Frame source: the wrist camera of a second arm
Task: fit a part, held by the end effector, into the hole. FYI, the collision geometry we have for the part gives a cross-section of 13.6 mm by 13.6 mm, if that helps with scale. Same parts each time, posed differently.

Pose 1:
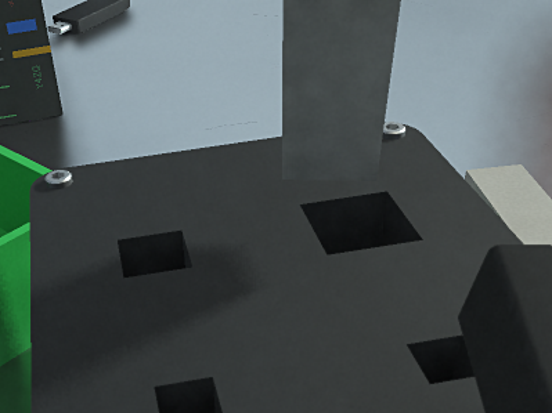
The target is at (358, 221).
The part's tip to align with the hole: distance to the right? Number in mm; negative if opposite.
5.3
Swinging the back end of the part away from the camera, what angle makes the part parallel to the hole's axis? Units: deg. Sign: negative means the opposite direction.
12
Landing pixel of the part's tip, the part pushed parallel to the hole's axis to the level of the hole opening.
(325, 221)

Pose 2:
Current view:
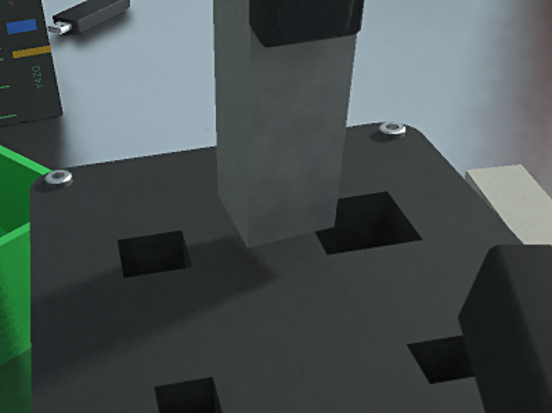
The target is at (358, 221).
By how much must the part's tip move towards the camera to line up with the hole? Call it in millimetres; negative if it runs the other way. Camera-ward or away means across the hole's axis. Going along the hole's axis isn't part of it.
-6.9
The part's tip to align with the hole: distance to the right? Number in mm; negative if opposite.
13.2
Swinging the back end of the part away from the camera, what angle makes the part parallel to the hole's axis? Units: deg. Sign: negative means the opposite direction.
6
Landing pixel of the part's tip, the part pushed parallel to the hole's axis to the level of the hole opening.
(274, 243)

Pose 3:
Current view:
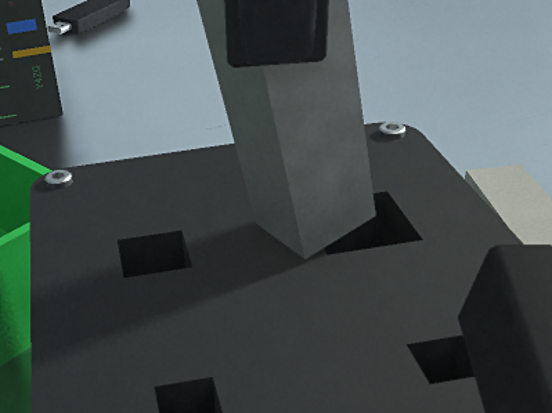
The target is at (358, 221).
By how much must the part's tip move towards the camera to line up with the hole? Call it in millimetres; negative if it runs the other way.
-2.8
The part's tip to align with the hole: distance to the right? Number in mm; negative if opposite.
7.1
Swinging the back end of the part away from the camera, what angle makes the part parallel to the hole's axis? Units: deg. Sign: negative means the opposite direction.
5
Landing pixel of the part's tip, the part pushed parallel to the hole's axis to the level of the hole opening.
(313, 229)

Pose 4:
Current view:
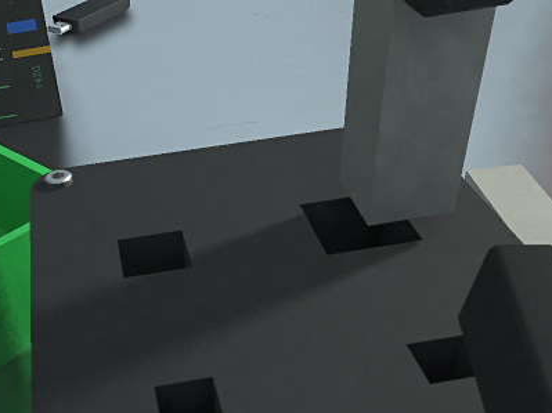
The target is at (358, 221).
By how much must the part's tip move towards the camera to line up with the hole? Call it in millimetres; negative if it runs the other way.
2.3
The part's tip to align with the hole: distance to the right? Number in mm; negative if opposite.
-5.1
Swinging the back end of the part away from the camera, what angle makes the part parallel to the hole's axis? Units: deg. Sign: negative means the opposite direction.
2
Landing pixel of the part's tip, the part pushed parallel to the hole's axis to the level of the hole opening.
(392, 216)

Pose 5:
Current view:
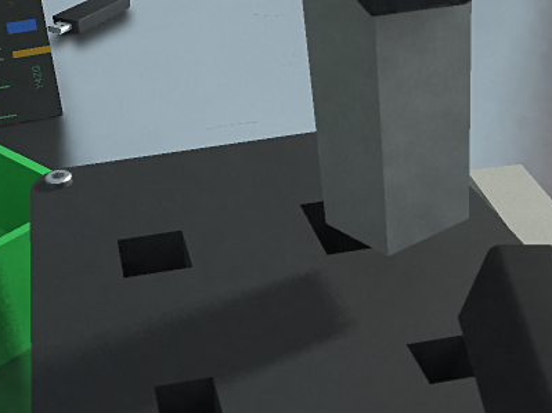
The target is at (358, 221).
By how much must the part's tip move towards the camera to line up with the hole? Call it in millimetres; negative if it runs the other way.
-13.6
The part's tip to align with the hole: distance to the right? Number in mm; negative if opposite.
-5.3
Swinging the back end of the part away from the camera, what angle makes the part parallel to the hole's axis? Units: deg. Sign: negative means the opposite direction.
-4
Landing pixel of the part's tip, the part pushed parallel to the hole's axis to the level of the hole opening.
(388, 273)

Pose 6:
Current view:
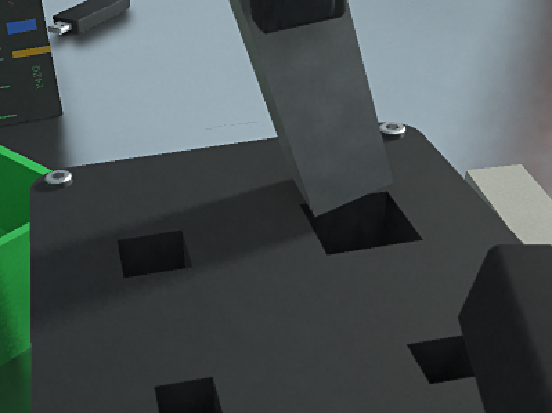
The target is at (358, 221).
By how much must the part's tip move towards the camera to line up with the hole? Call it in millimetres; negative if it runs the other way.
9.2
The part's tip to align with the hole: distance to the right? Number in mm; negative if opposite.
3.5
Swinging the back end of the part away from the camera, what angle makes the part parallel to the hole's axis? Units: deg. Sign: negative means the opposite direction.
7
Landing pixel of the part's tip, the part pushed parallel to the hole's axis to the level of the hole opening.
(339, 191)

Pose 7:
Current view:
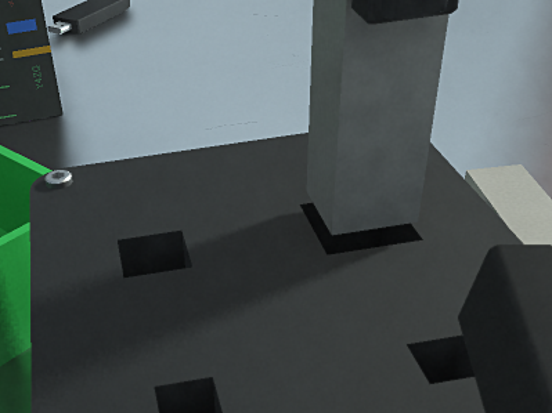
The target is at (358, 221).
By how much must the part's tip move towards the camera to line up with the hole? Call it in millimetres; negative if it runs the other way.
0.0
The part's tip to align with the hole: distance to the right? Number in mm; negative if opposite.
0.0
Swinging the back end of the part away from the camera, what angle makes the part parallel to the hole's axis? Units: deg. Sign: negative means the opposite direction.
0
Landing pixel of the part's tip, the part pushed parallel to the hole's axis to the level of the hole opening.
(358, 221)

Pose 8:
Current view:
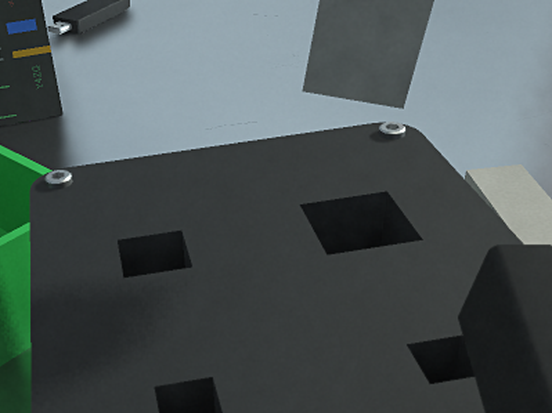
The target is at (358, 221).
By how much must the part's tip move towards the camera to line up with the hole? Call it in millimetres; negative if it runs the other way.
-1.0
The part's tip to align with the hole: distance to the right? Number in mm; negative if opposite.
2.2
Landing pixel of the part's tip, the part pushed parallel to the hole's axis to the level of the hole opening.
(344, 224)
